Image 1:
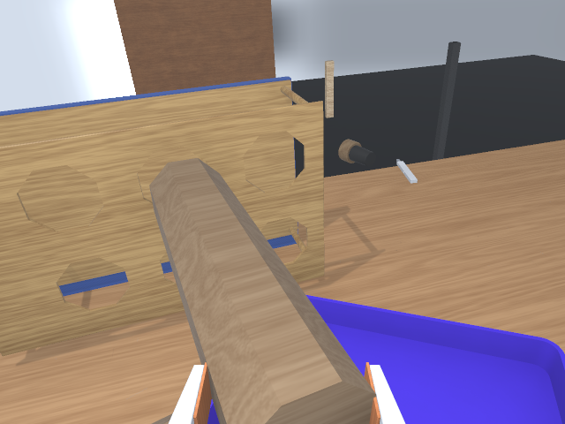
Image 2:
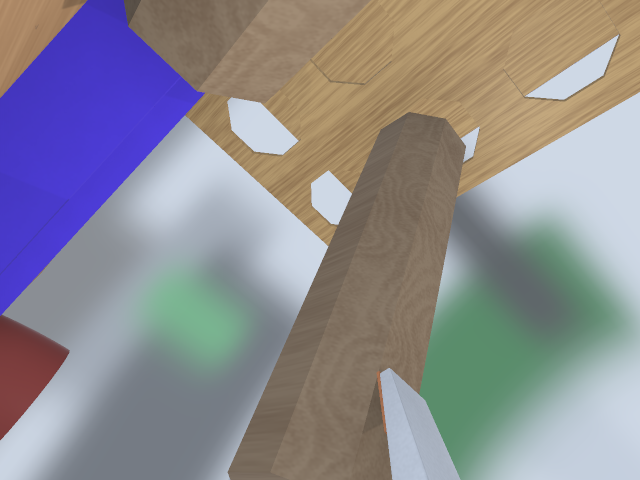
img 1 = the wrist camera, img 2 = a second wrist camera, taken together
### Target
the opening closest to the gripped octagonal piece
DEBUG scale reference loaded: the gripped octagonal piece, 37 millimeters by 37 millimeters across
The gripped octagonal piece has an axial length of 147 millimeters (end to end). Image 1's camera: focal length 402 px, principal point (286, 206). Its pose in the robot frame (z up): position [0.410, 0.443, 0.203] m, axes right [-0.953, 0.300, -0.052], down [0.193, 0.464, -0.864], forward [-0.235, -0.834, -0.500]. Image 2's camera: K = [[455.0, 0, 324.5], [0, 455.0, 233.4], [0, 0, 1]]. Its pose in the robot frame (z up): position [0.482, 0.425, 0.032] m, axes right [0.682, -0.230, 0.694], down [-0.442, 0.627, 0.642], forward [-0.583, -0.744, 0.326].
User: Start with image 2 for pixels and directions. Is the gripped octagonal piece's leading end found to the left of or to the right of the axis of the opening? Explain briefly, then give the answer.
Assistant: Tip at (419, 152), opening at (434, 139)
Gap along the axis ≈ 11.0 mm
Pushed straight in, it lands at (421, 140)
Its miss has a component of 12.7 px to the left
Scale that way ≈ 2.23 px/mm
Offset = 12.7 / 2.23 = 5.7 mm
Answer: Left
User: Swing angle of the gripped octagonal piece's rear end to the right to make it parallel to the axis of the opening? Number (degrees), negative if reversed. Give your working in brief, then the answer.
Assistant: Tip at (419, 152)
50 mm back along its center line: (396, 226)
If it were straight, that would be at (409, 221)
The difference has a component of 12.1 px to the left
At about 2.78 px/mm, that's 12.1 / 2.78 = 4.4 mm
Its rear end leans asin(4.4 / 50) = 5° that way, so its tip points to the right
Answer: +5
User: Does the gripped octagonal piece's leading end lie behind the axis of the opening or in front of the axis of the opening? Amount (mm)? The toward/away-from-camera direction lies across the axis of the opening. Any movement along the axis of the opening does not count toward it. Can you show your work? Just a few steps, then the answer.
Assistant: Image 2: tip at (419, 152), opening at (434, 139)
Image 1: tip at (187, 192), opening at (175, 180)
Let g be the gap along the axis, d the offset away from image 2's camera, and s the offset to the right in image 2
s ≈ -5.7 mm
In image 2 it looks 6.2 mm out along the axis: 0.46 g + 0.89 d + 0.03 s = 6.2
In image 1 it looks 7.0 mm out along the axis: 0.41 g - 0.68 d - 0.6 s = 7.0
Solving: g = 11.1 mm, d = 1.4 mm
Answer: Behind, 1.4 mm
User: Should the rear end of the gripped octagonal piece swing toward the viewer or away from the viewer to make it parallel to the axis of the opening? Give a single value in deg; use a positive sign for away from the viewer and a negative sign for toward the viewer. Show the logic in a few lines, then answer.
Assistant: If it were straight, the gripped octagonal piece would be seen about 29° from end-on
It's seen about 34° from end-on
Its rear end leans 34 - 29 = 5° away from the viewer, so its tip points toward the viewer
Answer: -5
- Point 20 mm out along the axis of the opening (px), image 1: (177, 196)
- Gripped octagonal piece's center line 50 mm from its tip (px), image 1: (210, 239)
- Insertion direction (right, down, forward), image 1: [-0.30, -0.46, 0.83]
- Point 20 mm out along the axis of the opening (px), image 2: (431, 161)
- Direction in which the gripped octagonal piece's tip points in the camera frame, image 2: [0.31, -0.67, 0.68]
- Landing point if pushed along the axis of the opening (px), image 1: (185, 183)
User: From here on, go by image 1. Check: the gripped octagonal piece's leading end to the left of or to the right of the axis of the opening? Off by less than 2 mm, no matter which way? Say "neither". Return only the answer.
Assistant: Right
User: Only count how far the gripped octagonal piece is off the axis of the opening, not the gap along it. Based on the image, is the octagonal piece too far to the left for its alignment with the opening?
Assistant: No
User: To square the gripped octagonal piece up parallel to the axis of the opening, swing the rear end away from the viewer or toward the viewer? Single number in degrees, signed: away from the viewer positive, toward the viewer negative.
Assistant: 0
